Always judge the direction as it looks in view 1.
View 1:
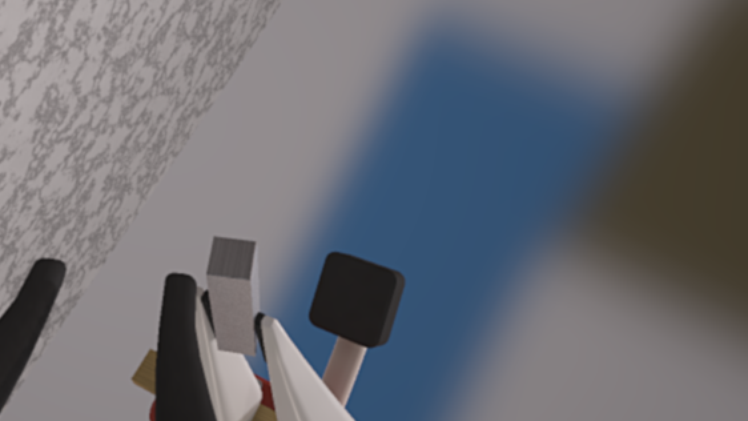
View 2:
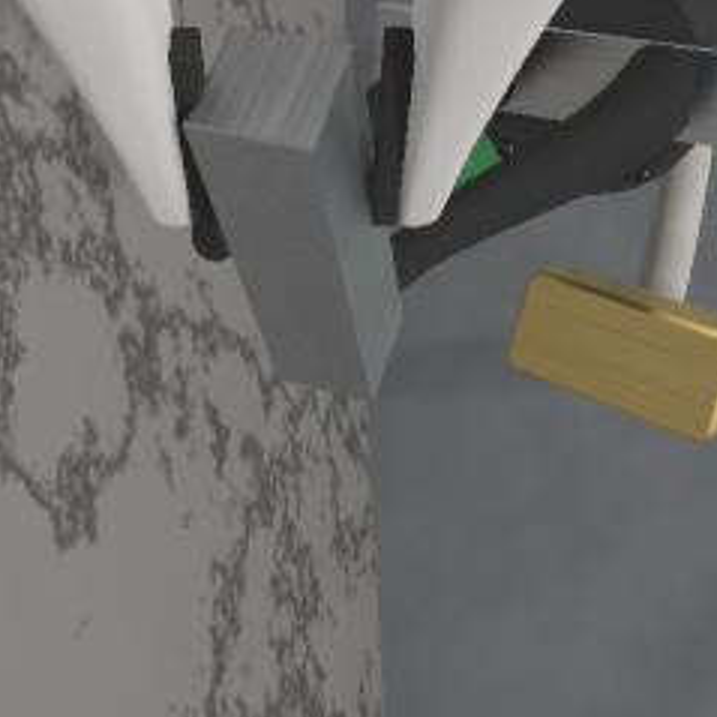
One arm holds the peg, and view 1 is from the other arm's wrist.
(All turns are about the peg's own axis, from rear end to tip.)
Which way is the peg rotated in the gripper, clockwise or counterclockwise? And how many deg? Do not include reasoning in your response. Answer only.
counterclockwise, 19.4°
